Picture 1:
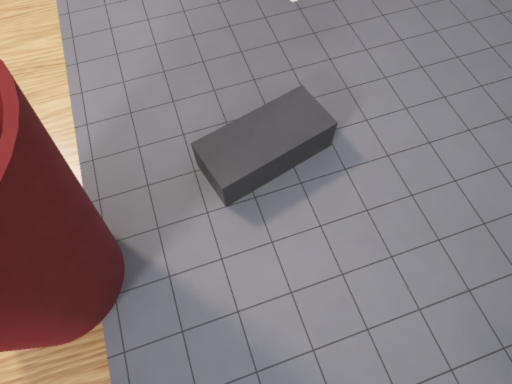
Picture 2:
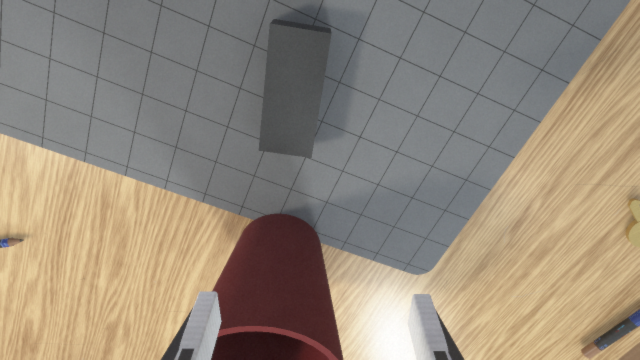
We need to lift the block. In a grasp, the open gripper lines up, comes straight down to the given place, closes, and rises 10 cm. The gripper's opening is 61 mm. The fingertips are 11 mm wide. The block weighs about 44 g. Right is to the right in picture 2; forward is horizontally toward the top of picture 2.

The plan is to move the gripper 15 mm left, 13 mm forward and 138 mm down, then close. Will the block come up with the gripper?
Yes.

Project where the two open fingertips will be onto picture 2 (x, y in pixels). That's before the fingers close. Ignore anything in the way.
(243, 120) and (341, 122)

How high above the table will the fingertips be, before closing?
4 mm
